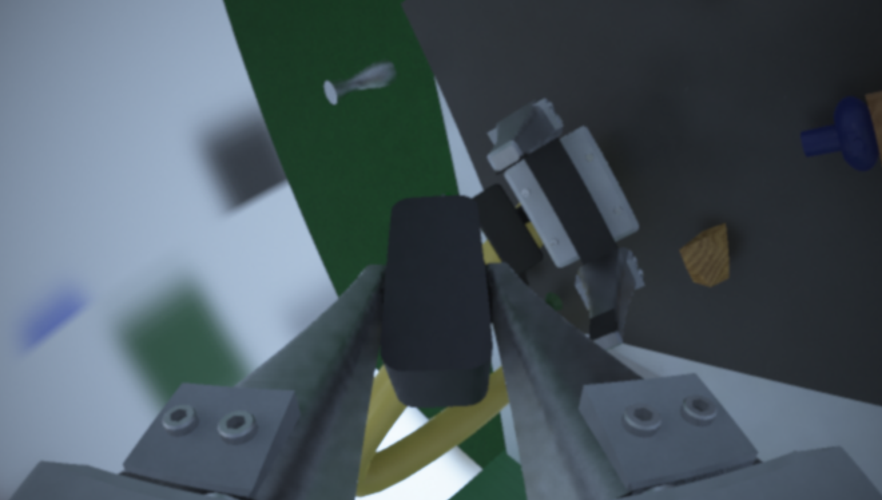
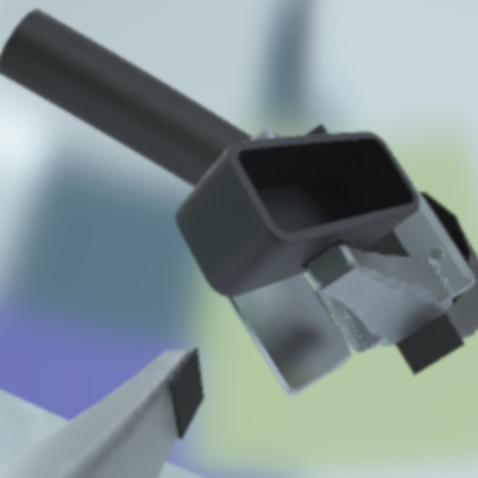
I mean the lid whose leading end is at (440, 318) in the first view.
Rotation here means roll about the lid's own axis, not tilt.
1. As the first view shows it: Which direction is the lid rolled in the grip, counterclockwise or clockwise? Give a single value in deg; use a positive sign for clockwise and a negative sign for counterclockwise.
0
